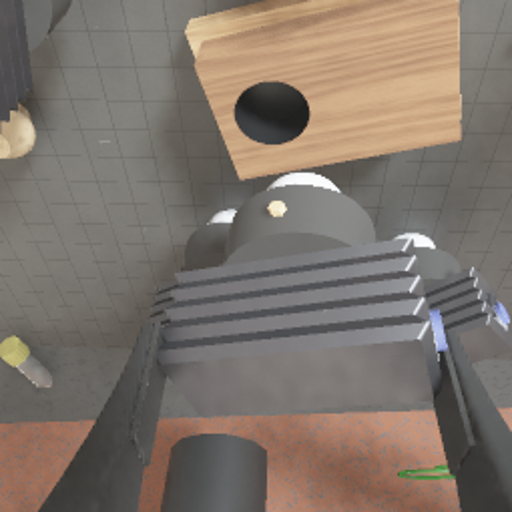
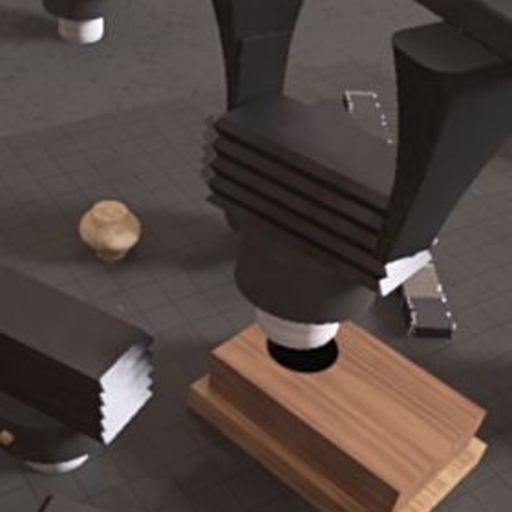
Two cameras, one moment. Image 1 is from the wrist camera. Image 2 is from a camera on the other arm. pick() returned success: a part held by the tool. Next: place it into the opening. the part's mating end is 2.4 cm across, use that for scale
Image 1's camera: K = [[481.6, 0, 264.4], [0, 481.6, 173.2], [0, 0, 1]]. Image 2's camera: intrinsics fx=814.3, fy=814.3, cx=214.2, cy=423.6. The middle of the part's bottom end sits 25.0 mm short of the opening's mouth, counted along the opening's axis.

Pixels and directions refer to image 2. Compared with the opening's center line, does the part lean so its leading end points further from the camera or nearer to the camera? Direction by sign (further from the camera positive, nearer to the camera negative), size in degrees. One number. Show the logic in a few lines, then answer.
Leading end at (295, 322)
50 mm back along its center line: (328, 165)
If it were straight, that would be at (328, 172)
The difference has a component of 6.5 px further from the camera
At about 2.18 px/mm, that's 6.5 / 2.18 = 3.0 mm
Its rear end leans asin(3.0 / 50) = 3° that way, so its leading end points nearer to the camera
Answer: -3
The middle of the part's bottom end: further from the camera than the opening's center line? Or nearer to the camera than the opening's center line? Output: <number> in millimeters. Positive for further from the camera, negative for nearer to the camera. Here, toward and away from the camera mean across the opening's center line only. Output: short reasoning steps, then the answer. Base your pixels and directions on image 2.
Image 2: leading end at (295, 322), opening at (302, 347)
Image 1: leading end at (303, 202), opening at (271, 114)
Let g be the gap along the axis, d the offset away from image 2's camera, and s the offset to the right in image 2
s ≈ -3.6 mm
In image 2 it looks 6.5 mm out along the axis: 0.73 g + 0.68 d + 0.01 s = 6.5
In image 1 it looks 25.6 mm out along the axis: 0.55 g - 0.55 d - 0.63 s = 25.6
Solving: g = 25.1 mm, d = -17.3 mm
Answer: -17.3
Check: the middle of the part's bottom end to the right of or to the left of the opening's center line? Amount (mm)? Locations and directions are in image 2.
left, 3.6 mm
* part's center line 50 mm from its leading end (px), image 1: (296, 355)
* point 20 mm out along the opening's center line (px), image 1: (269, 153)
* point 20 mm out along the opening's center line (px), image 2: (313, 300)
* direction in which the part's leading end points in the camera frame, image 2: [-0.09, 0.69, 0.72]
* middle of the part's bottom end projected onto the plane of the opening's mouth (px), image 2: (283, 381)
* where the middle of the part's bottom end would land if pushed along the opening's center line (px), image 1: (301, 151)
